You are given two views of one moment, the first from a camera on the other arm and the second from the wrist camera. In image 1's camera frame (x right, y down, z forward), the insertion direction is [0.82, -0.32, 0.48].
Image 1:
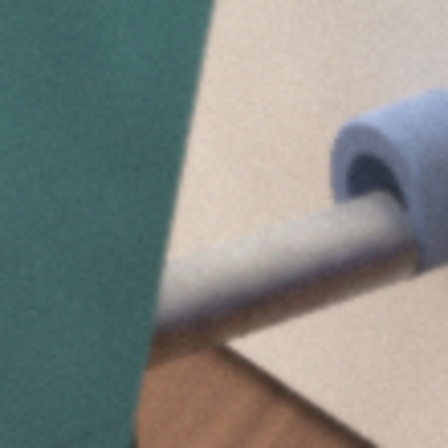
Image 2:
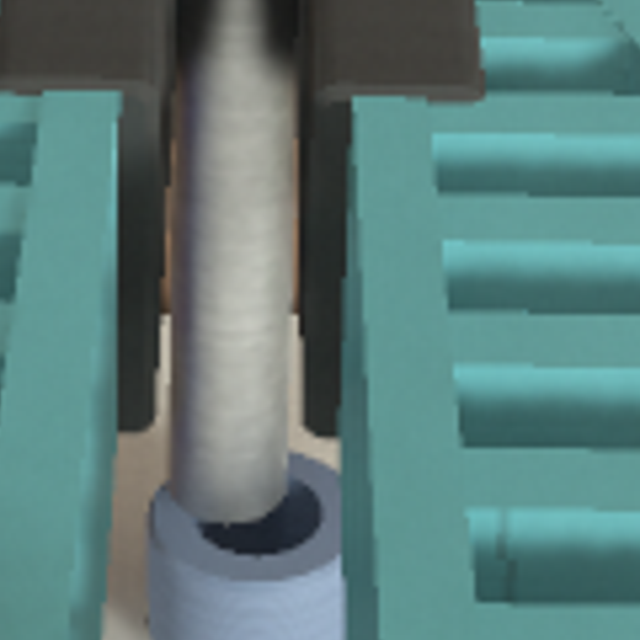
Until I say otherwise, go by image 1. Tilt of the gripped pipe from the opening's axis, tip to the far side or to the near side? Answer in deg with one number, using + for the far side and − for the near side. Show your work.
If it were straight, the gripped pipe would be seen about 58° from end-on
It's seen about 58° from end-on
Its rear end leans 58 - 58 = 0°
So: 0

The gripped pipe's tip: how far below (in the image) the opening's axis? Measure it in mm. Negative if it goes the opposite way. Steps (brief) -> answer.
Tip at [389, 236], opening at [376, 200]
Gap along the axis ≈ 0.3 mm
Pushed straight in, it lands at [392, 235]
Its miss has a component of 37.9 px toward the bottom of the picture
Scale that way ≈ 13.91 px/mm
Offset = 37.9 / 13.91 = 2.7 mm
So: 2.7

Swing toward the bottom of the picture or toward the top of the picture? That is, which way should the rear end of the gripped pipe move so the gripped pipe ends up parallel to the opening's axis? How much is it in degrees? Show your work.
Tip at [389, 236]
10 mm back along its center line: [274, 275]
If it were straight, that would be at [276, 280]
The difference has a component of 5.0 px toward the top of the picture
At about 14.33 px/mm, that's 5.0 / 14.33 = 0.3 mm
Its rear end leans asin(0.3 / 10) = 2° that way, so its tip points toward the bottom of the picture
So: 2° down
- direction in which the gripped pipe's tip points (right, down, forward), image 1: [0.83, -0.28, 0.47]
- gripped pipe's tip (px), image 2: [227, 483]
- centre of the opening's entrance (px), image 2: [257, 512]
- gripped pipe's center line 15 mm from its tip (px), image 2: [231, 263]
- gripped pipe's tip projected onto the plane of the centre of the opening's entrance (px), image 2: [227, 487]

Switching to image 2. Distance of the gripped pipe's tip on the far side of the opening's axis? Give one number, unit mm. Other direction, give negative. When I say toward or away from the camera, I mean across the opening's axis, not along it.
2.1

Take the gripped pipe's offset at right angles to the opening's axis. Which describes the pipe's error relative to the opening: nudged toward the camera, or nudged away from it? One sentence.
It's nudged away from the camera.
